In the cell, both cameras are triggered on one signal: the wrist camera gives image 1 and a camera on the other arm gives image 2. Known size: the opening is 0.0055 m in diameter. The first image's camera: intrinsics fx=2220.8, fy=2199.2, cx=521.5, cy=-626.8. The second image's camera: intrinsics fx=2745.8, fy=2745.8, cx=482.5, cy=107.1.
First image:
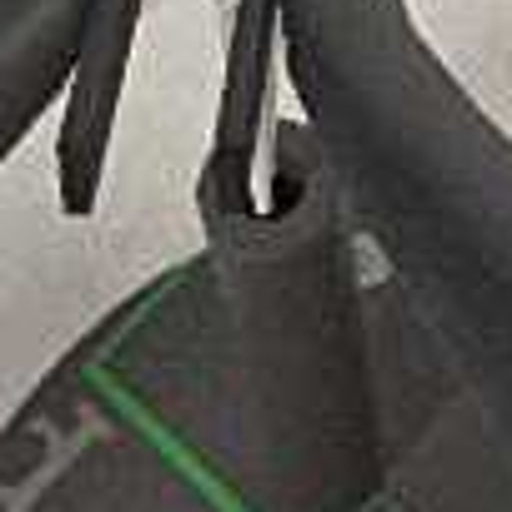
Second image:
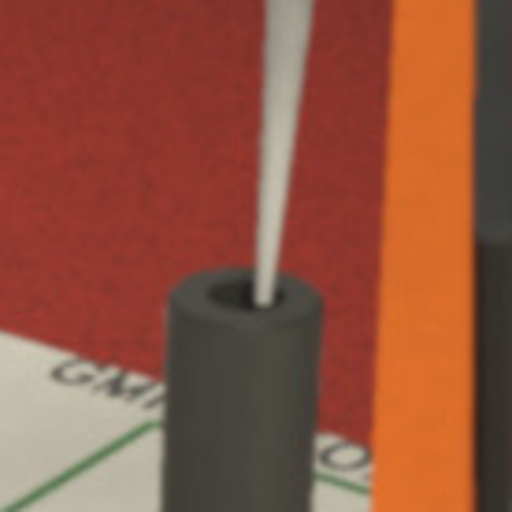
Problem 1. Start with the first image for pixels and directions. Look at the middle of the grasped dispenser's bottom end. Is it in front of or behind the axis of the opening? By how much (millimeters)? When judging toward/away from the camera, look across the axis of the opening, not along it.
in front, 2 mm
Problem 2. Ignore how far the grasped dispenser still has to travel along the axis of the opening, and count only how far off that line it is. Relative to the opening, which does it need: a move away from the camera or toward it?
away
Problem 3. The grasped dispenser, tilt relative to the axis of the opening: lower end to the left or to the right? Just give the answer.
left
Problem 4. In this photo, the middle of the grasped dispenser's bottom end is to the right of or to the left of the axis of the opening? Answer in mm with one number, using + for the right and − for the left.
-1
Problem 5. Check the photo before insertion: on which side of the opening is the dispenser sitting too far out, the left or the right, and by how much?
The left, 1 mm
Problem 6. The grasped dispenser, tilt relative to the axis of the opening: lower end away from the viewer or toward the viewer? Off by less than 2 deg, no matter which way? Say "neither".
neither
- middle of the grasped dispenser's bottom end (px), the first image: (263, 208)
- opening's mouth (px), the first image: (269, 185)
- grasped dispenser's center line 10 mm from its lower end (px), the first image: (259, 156)
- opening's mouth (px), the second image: (246, 295)
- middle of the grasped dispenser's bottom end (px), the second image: (263, 301)
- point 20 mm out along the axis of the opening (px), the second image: (258, 23)
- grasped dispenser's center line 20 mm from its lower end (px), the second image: (288, 25)
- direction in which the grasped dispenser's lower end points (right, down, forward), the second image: [-0.11, 0.95, 0.28]
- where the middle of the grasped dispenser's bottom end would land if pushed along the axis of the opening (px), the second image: (262, 303)
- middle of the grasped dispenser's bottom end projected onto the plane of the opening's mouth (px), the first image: (263, 208)
